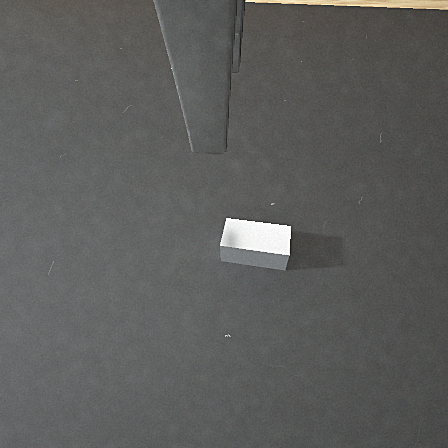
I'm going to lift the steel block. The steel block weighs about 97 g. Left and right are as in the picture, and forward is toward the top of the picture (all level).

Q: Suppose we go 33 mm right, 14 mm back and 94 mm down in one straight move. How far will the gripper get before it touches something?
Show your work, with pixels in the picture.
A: Path of the gripper's tip: (220, 103) to (276, 248)
Height above the table: 83 mm to -11 mm
After 89 mm, a finger hits the table at (263, 200).
Answer: About 89 mm
